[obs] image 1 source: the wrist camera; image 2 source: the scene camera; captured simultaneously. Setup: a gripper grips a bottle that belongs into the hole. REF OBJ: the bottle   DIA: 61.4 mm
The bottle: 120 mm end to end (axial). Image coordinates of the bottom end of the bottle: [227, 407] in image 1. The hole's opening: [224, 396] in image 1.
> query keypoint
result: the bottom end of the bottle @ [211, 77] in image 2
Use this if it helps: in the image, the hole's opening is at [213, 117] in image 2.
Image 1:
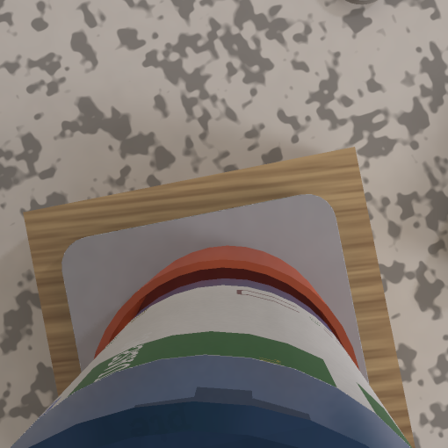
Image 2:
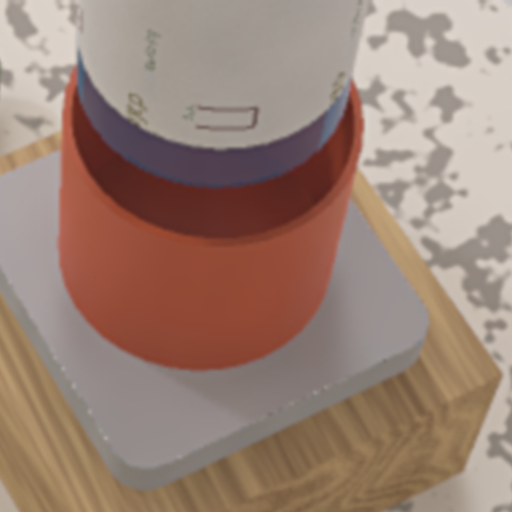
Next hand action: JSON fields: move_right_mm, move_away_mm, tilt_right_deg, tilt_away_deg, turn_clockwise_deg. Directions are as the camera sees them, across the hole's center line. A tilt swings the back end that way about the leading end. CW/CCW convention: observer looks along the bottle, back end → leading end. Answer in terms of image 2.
{"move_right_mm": 1.5, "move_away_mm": -0.3, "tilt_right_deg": 0, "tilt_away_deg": 0, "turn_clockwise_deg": 0}
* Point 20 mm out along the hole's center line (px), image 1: [222, 420]
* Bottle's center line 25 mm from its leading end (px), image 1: [224, 443]
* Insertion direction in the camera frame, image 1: [0.02, 0.02, 1.00]
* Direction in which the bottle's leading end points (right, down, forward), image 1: [0.02, 0.02, 1.00]
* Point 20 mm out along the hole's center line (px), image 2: [220, 62]
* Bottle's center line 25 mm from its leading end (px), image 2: [221, 4]
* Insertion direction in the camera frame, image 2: [-0.02, 0.39, 0.92]
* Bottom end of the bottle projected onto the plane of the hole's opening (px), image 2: [207, 115]
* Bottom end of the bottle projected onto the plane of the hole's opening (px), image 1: [228, 392]
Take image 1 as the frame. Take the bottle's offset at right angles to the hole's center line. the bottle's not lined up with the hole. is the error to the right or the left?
to the right
